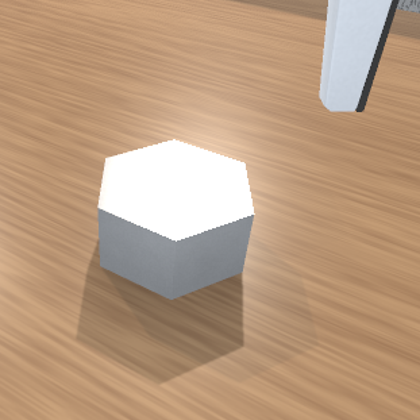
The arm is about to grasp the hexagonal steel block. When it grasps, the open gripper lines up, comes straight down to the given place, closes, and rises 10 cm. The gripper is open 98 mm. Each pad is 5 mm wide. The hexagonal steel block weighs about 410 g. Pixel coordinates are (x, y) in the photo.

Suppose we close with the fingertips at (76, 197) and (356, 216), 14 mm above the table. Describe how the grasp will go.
It's held firmly, and lifts cleanly.
